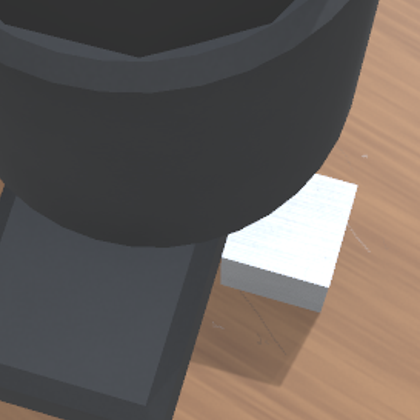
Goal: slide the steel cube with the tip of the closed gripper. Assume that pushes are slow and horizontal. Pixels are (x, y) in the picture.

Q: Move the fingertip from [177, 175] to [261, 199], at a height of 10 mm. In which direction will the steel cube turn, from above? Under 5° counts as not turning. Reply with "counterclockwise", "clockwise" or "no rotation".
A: clockwise
